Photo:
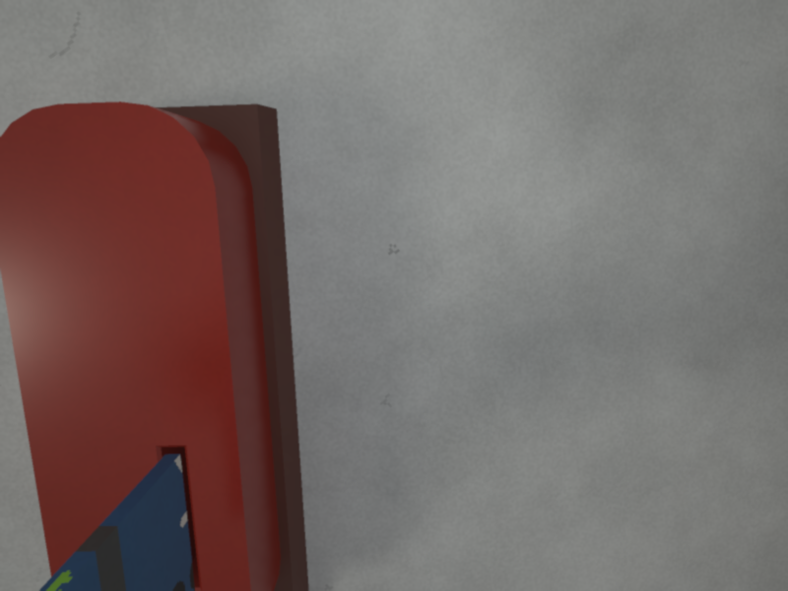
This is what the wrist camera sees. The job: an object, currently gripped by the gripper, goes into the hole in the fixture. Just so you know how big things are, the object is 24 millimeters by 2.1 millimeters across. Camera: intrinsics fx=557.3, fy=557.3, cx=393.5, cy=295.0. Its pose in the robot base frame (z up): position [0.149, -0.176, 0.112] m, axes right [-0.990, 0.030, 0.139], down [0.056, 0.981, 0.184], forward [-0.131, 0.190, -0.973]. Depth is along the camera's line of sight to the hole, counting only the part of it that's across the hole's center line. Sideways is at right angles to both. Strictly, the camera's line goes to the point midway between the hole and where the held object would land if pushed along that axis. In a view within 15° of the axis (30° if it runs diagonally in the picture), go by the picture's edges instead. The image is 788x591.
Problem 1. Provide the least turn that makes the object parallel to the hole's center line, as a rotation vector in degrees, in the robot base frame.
[0, 0, 0]
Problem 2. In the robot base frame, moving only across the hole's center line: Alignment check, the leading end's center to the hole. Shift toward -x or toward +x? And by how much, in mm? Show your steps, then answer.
Move to the right ≈ -1.2 mm, along [-0.80, 0.59, 0.13]
Move away from the viewer ≈ 7.6 mm, along [0.58, 0.81, -0.10]
x: -1.2 × -0.8 + 7.6 × 0.58 = 5.4 mm
Final answer: +x, 5.4 mm
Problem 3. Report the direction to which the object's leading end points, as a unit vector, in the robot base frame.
[-0.17, 0.00, -0.99]
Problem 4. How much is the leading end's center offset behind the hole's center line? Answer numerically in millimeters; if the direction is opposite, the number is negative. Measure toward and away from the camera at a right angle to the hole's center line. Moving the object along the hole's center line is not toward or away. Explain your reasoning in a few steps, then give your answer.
Leading end at [182, 531], hole at [179, 521]
Gap along the axis ≈ 11.0 mm
Pushed straight in, it lands at [208, 490]
Its miss has a component of 41.5 px toward the viewer
Scale that way ≈ 5.46 px/mm
Offset = 41.5 / 5.46 = 7.6 mm
Final answer: -7.6
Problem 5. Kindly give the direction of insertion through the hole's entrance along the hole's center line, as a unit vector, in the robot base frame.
[-0.16, 0.00, -0.99]
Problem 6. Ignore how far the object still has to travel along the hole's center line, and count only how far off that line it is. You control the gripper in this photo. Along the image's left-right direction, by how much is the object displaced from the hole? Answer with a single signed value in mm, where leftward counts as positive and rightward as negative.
-1.2 mm
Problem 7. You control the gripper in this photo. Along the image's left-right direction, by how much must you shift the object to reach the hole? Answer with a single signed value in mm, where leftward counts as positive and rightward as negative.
+1.2 mm
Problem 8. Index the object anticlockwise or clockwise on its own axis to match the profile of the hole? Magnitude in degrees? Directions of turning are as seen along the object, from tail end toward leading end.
0 deg
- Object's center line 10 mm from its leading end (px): [150, 578]
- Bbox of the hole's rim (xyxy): [159, 448, 198, 590]
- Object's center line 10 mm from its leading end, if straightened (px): [150, 579]
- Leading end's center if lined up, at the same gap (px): [149, 565]
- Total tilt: 0 deg
